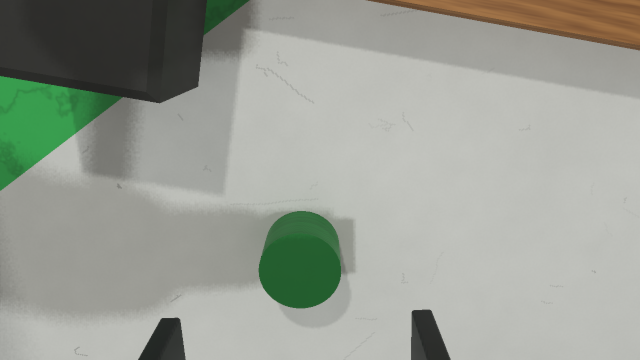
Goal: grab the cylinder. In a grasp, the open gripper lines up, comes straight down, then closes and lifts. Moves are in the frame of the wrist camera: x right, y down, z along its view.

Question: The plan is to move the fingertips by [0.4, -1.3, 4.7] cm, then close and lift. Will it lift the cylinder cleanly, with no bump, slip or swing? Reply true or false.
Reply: true
